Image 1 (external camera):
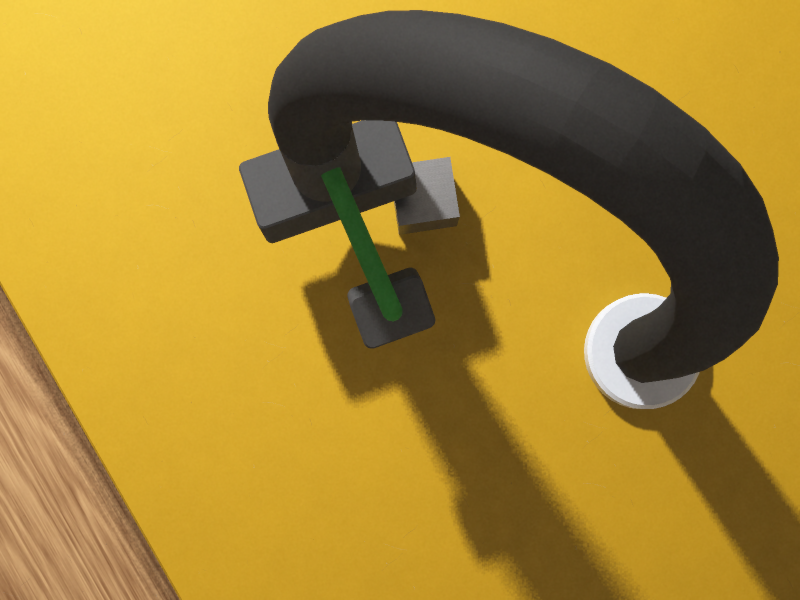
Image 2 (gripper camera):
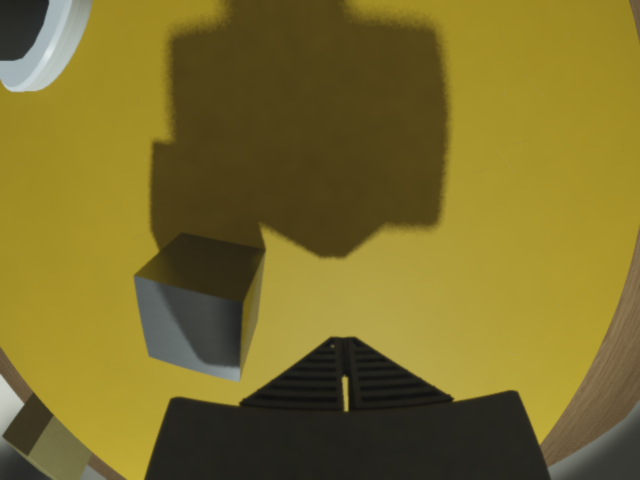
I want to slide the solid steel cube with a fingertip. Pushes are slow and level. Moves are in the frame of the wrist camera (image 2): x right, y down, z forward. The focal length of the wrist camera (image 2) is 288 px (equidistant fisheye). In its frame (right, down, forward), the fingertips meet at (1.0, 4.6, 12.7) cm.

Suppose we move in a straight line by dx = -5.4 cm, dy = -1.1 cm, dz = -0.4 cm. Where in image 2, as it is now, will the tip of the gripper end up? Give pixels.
(223, 317)

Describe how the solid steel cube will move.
It slides along with almost no turn.

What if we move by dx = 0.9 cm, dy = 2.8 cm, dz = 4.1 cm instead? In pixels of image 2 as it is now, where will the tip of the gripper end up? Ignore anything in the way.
(351, 359)

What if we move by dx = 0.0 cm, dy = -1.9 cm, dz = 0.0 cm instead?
(343, 299)
